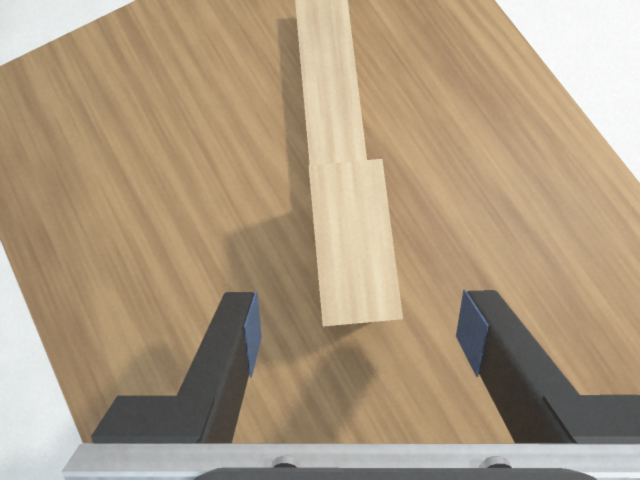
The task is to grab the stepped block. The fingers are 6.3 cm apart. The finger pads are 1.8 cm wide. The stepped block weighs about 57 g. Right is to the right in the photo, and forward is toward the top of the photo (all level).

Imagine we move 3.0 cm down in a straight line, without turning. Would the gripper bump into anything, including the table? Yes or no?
No
